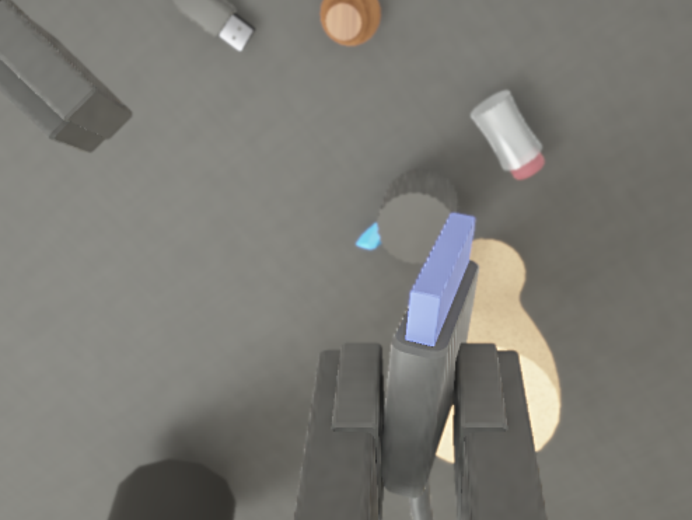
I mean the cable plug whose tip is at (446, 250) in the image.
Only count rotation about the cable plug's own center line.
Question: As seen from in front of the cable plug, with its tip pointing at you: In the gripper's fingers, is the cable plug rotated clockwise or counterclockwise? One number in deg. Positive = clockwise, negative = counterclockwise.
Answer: 15
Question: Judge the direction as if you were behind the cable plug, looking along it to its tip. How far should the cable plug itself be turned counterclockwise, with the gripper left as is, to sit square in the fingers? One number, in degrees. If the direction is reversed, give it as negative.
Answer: -15
